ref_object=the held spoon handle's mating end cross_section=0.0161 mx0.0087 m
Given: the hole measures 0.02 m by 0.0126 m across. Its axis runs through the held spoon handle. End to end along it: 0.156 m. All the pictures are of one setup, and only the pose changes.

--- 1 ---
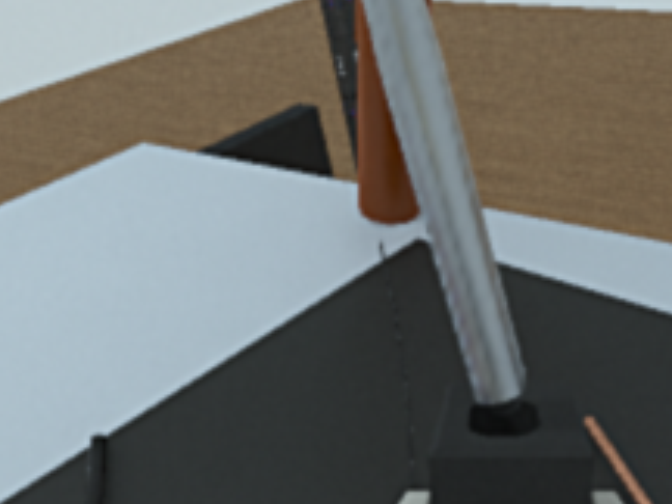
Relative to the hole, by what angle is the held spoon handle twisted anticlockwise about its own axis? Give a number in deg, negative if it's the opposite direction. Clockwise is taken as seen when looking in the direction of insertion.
-1

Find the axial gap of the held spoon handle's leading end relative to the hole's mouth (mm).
2

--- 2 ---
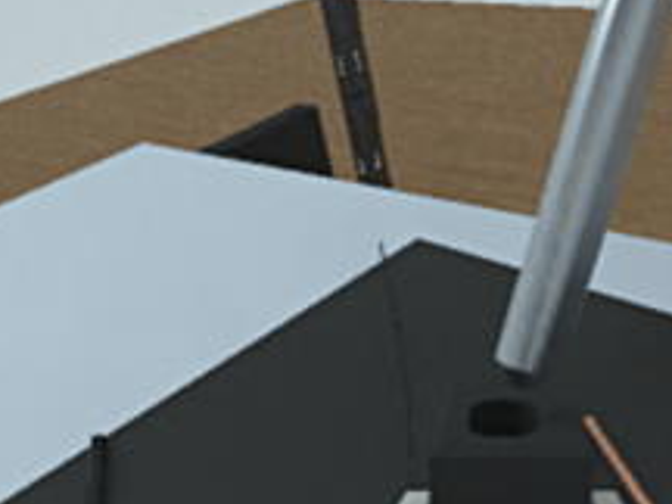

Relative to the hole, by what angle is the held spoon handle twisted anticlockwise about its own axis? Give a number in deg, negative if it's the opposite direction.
-31

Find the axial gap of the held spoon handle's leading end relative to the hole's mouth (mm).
6

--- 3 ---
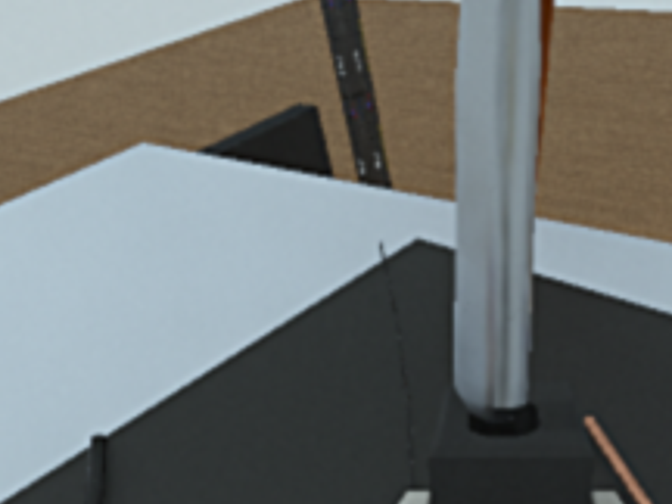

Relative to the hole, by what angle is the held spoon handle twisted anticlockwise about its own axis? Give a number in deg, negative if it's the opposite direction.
36

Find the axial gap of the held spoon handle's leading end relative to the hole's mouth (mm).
1
